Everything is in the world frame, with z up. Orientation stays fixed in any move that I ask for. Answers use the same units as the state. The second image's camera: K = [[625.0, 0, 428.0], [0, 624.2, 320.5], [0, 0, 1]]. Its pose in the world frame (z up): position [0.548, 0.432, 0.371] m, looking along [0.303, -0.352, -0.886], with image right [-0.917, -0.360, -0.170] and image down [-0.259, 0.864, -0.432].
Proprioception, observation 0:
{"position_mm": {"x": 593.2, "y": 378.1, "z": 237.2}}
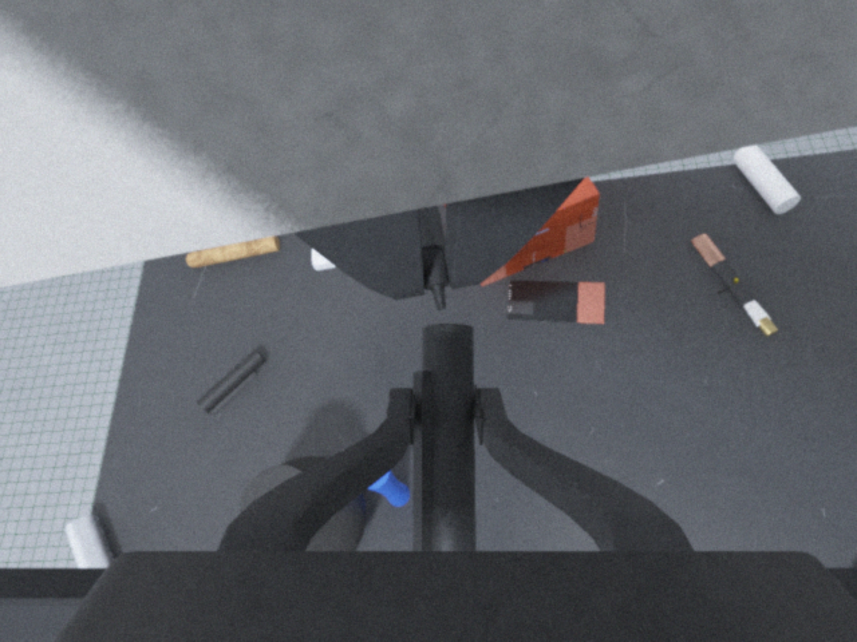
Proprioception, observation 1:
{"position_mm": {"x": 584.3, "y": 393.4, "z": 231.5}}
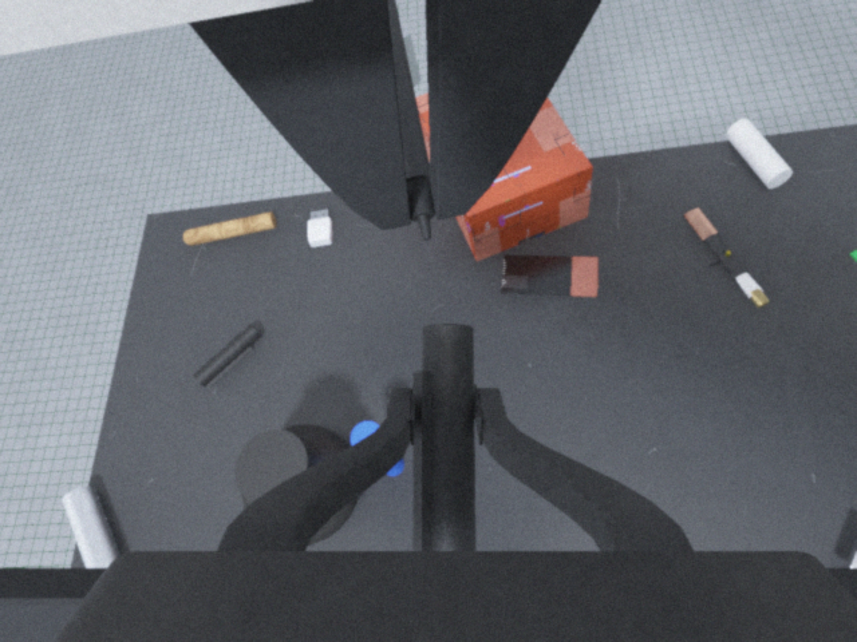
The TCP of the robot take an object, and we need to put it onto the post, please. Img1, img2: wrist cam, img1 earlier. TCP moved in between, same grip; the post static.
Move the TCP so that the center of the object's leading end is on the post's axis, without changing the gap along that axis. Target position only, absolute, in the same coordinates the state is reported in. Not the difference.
{"x": 586.5, "y": 391.7, "z": 223.3}
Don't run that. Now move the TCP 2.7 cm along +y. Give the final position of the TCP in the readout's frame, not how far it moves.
{"x": 584.3, "y": 420.4, "z": 231.5}
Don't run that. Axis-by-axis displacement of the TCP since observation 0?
{"x": -8.9, "y": 15.3, "z": -5.7}
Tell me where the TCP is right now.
{"x": 584.3, "y": 393.4, "z": 231.5}
